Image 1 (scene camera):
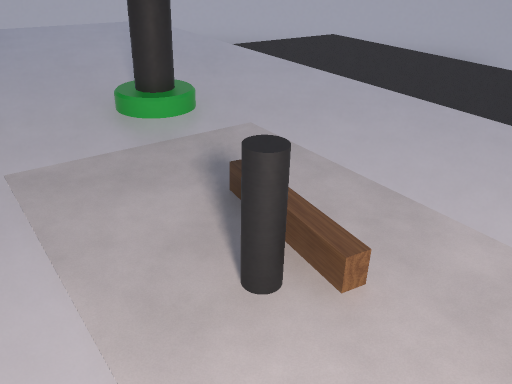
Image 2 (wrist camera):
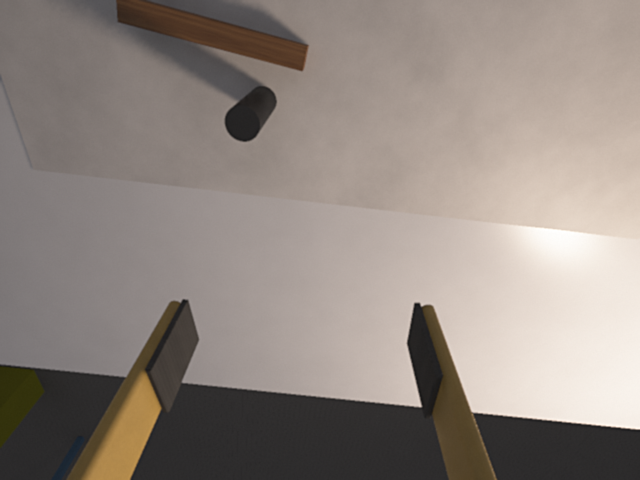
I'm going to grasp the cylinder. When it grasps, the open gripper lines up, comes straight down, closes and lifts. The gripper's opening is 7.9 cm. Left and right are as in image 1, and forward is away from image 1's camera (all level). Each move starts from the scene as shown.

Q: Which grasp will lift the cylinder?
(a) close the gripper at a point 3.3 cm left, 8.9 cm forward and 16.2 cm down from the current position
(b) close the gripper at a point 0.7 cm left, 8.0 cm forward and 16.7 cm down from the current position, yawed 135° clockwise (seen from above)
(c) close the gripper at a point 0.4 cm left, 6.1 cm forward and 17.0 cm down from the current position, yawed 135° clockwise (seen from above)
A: (c)
